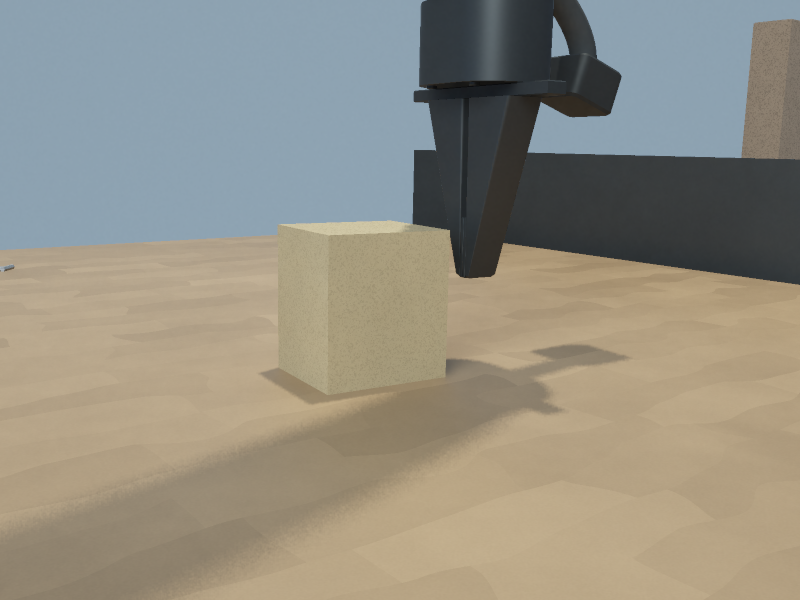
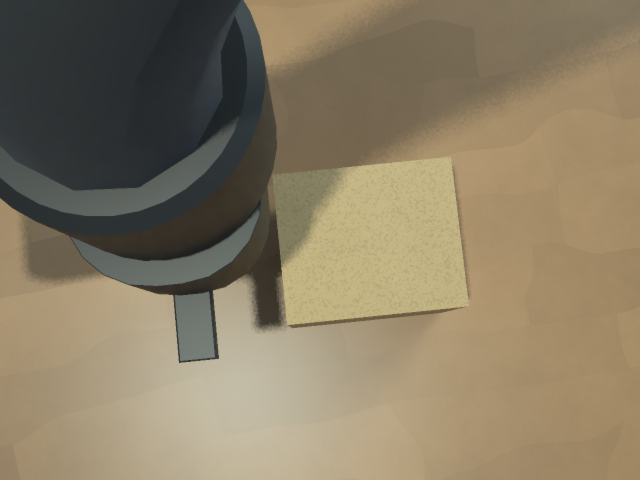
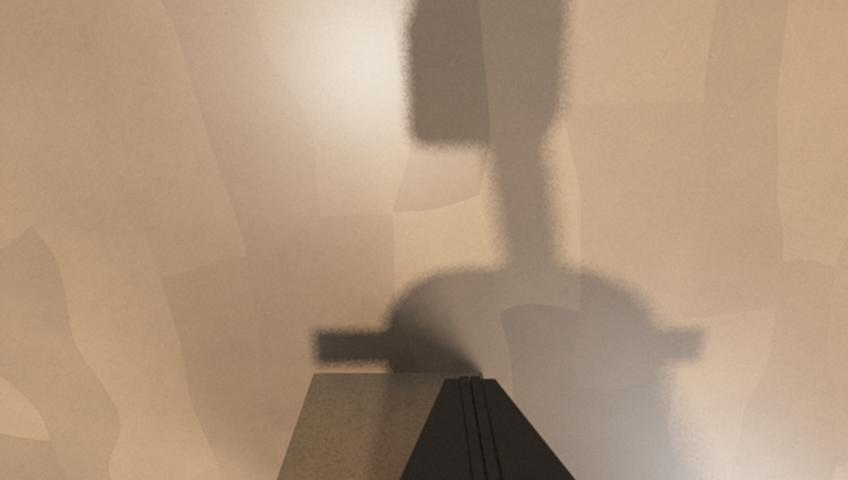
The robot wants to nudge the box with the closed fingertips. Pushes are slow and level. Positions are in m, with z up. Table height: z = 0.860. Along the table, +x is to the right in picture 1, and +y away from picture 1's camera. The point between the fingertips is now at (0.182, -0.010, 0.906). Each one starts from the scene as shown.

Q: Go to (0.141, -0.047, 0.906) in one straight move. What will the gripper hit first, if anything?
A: The box

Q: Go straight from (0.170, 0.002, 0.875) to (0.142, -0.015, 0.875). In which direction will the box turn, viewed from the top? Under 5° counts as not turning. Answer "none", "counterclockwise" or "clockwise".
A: none

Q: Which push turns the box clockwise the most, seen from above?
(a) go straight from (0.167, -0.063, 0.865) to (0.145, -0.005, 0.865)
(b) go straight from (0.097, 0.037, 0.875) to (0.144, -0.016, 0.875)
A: (b)
